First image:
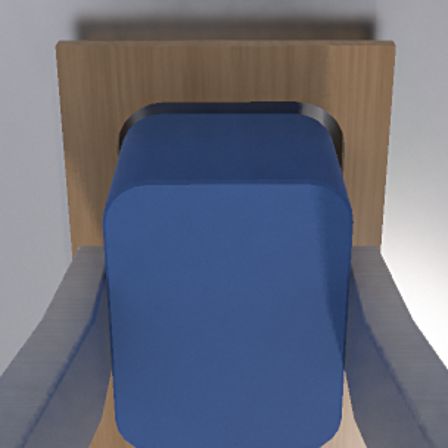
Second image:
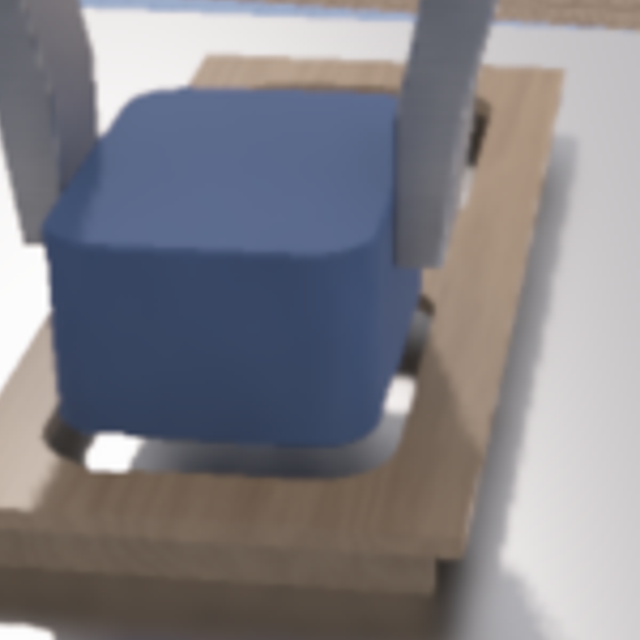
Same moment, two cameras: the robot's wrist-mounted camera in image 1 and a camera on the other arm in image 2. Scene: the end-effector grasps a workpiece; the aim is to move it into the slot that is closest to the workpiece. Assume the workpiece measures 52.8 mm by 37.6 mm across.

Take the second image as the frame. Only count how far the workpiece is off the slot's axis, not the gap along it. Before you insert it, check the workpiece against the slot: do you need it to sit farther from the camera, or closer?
Farther

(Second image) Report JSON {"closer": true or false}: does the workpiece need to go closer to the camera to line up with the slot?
{"closer": false}

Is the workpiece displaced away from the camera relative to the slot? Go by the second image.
No
